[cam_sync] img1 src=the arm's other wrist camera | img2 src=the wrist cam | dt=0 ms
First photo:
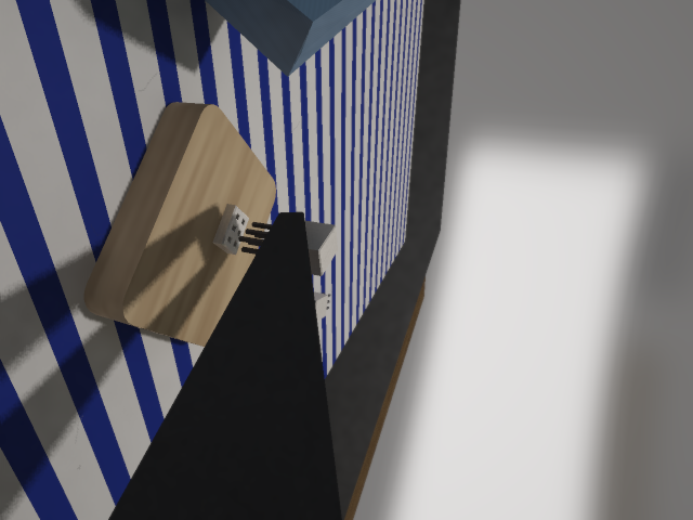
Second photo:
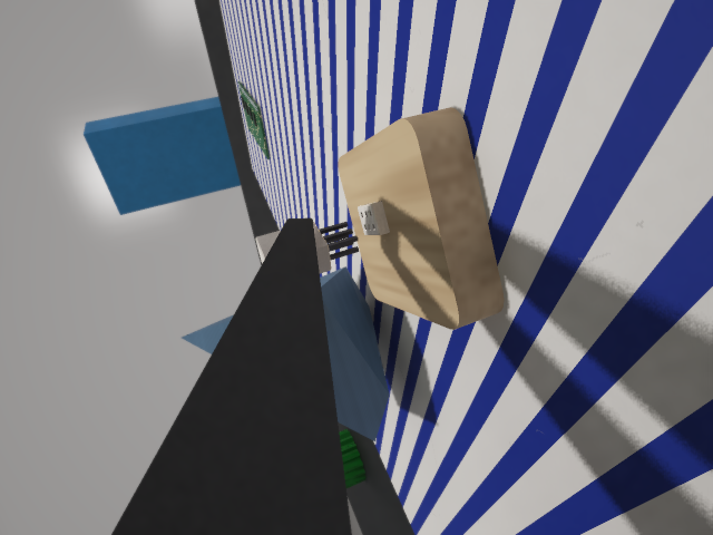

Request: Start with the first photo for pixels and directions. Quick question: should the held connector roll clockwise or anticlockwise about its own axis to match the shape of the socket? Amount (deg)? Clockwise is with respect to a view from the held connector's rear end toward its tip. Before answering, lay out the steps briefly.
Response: Across its tip, its midline runs from (246, 229) to (249, 243)
Matched to the socket, that would run from (243, 233) to (251, 239)
So it's rolled about 33° clockwise
Answer: anticlockwise, 33 degrees

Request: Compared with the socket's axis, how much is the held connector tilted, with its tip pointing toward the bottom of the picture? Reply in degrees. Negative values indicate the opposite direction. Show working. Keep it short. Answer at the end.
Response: Tip at (247, 236)
20 mm back along its center line: (315, 248)
If it were straight, that would be at (314, 248)
The difference has a component of 0.6 px toward the top of the picture
At about 3.9 px/mm, that's 0.6 / 3.9 = 0.2 mm
Its rear end leans asin(0.2 / 20) = 1° that way, so its tip points toward the bottom of the picture
Answer: 1

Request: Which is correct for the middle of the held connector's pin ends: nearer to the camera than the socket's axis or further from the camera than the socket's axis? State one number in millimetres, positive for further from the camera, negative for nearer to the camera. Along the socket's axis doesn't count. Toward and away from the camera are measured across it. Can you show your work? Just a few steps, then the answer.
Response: The first photo: tip at (247, 236), socket at (236, 230)
The second photo: tip at (352, 236), socket at (367, 220)
Let g be the gap along the axis, d the offset away from the first photo's camera, and s the offset downward in the first photo
s ≈ 1.1 mm
In the first photo it looks 3.1 mm out along the axis: 0.85 g + 0.53 d = 3.1
In the second photo it looks 2.9 mm across the axis (down is positive): -0.97 d - 0.26 s = 2.9
Solving: g = 5.7 mm, d = -3.3 mm
Answer: -3.3

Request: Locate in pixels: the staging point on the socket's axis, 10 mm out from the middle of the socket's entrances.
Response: (267, 236)

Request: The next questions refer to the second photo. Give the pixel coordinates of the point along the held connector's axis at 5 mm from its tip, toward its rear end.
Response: (334, 241)

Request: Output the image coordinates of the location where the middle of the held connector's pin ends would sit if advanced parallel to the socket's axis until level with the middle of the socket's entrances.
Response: (372, 230)

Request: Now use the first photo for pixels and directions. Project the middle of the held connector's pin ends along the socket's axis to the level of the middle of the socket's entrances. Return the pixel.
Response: (229, 233)
